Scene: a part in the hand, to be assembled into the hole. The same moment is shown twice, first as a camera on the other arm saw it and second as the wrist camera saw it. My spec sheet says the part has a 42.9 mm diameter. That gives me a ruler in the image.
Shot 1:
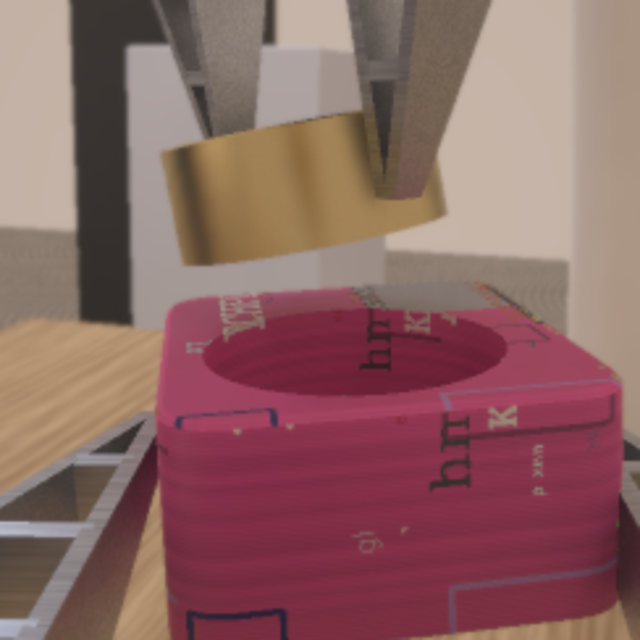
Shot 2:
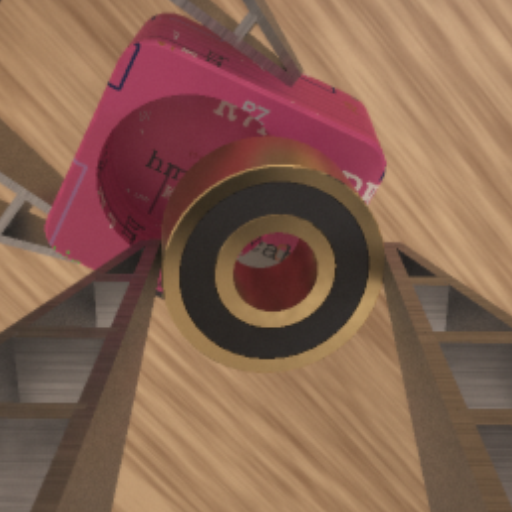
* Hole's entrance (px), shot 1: (354,345)
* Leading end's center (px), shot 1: (315,236)
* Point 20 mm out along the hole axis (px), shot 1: (350,208)
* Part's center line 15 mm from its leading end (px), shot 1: (297,143)
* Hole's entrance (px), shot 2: (191,184)
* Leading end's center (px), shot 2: (262,232)
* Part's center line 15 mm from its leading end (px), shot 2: (273,265)
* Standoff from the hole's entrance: 13.4 mm
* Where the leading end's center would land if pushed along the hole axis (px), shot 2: (263,202)
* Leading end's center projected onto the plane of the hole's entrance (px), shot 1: (318,318)
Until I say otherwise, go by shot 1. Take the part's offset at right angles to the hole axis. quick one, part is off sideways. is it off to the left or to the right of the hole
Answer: to the left
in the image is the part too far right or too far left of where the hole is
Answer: too far left
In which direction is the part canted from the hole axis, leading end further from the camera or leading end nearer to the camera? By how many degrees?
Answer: Nearer, 5°
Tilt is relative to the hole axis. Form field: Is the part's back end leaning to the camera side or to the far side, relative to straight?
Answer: The back end leans 5° to the far side.
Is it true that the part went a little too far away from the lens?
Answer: Yes
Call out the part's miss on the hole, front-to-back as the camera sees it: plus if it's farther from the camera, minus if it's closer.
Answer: +16.3 mm
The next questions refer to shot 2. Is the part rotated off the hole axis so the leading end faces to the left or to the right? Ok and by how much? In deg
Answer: Left, 8°
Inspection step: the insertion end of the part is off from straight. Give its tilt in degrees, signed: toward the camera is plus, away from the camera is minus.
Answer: -6°
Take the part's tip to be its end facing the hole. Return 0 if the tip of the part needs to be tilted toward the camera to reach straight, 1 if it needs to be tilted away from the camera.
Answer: 0
